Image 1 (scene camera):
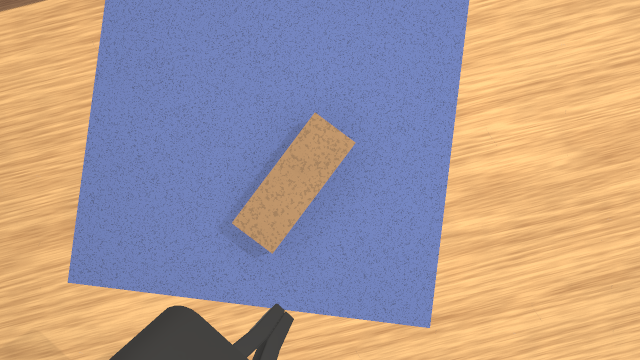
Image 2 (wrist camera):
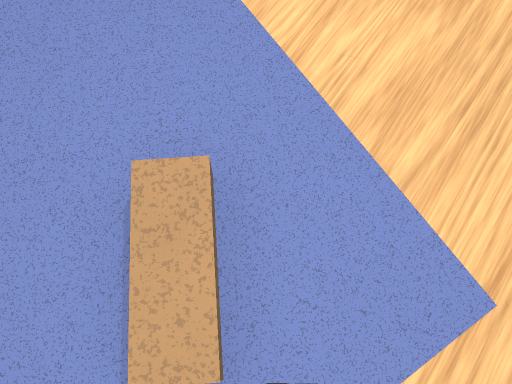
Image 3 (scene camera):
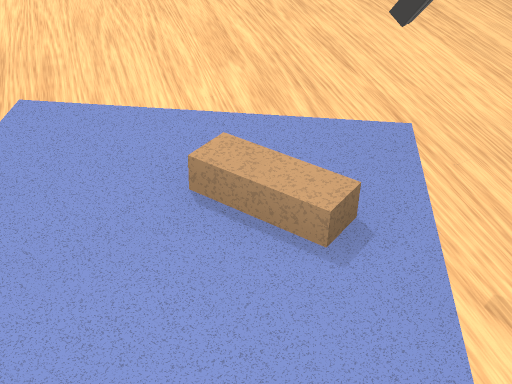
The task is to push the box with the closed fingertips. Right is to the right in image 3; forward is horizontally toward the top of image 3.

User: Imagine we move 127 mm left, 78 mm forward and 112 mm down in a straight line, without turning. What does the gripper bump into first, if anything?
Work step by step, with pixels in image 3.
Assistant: Path of the gripper's tip: [400, 16] to [193, 121]
Height above the table: 130 mm to 18 mm
Nothing is in the way.
Answer: Nothing
